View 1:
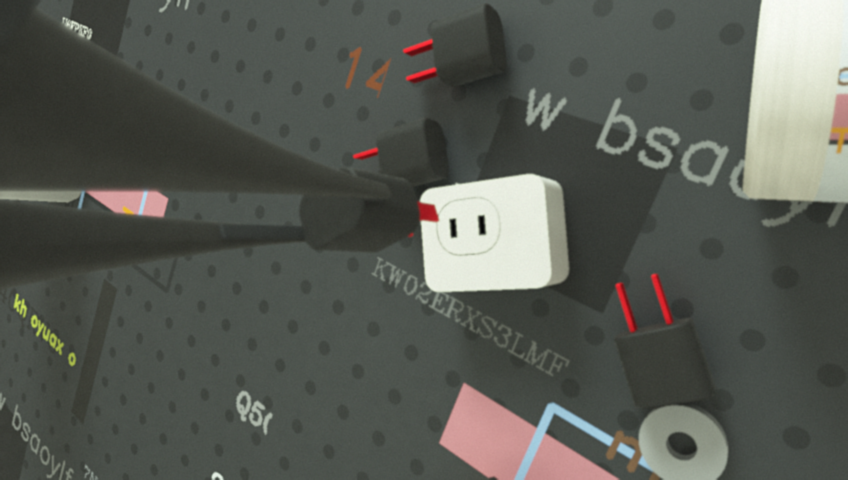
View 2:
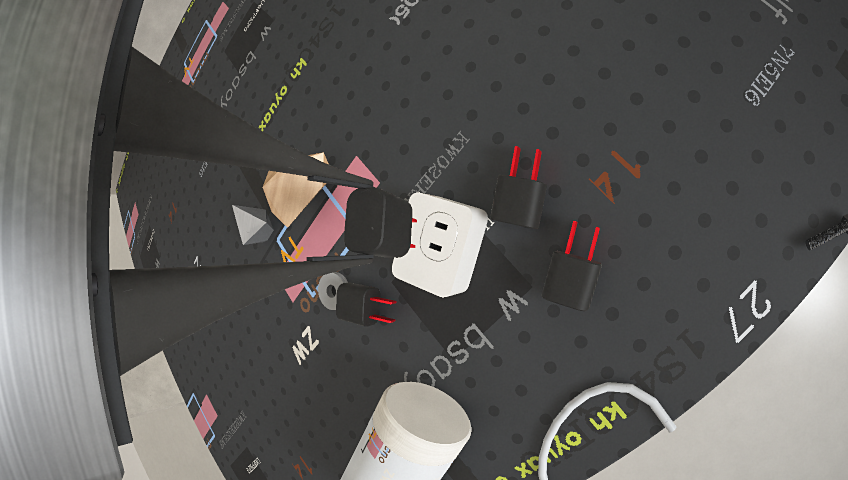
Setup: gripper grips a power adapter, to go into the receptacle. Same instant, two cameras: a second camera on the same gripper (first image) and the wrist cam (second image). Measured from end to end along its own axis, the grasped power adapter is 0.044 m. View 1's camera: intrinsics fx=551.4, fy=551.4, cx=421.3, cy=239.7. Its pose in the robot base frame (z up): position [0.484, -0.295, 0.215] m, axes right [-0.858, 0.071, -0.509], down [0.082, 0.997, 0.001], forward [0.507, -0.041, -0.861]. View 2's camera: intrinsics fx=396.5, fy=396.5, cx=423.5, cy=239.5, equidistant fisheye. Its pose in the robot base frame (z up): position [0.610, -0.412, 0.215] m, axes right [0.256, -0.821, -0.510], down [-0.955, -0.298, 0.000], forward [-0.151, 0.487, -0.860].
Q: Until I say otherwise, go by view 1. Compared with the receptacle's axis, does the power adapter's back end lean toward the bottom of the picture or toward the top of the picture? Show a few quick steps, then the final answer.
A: Tip at [423, 220]
30 mm back along its center line: [362, 213]
If it were straight, that would be at [373, 218]
The difference has a component of 4.4 px toward the top of the picture
At about 3.26 px/mm, that's 4.4 / 3.26 = 1.3 mm
Its back end leans asin(1.3 / 30) = 2° that way, so its tip points toward the bottom of the picture
=> Up

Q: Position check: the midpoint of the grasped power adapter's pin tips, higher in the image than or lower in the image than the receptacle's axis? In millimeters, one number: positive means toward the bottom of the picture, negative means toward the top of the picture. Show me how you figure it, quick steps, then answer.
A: Tip at [423, 220], receptacle at [467, 226]
Gap along the axis ≈ 32.0 mm
Pushed straight in, it lands at [463, 223]
Its miss has a component of 3.3 px toward the top of the picture
Scale that way ≈ 2.5 px/mm
Offset = 3.3 / 2.5 = 1.3 mm
=> -1.3

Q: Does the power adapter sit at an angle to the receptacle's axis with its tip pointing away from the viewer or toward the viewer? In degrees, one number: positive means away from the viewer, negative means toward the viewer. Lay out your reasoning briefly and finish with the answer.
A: Tip at [423, 220]
30 mm back along its center line: [362, 213]
If it were straight, that would be at [373, 218]
The difference has a component of 12.1 px away from the viewer
At about 2.64 px/mm, that's 12.1 / 2.64 = 4.6 mm
Its back end leans asin(4.6 / 30) = 9° that way, so its tip points toward the viewer
=> -9

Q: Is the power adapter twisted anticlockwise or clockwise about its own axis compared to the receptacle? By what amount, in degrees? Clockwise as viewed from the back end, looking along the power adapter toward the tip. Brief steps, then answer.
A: Across its tip, its midline runs from [420, 212] to [425, 229]
Matched to the receptacle, that would run from [422, 212] to [423, 229]
So it's rolled about 17° anticlockwise
=> 17° anticlockwise
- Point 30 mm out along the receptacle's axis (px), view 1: [430, 225]
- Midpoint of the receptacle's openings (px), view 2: [438, 236]
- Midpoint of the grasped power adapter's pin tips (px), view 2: [411, 233]
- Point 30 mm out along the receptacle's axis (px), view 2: [409, 236]
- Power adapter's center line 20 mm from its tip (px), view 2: [391, 228]
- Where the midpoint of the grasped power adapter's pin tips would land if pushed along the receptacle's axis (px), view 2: [441, 234]

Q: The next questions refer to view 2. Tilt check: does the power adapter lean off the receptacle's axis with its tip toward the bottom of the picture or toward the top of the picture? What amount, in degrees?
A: 7° down

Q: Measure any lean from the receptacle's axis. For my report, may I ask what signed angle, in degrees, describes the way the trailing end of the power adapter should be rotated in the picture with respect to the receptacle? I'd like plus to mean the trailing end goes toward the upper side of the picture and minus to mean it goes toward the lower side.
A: -7°
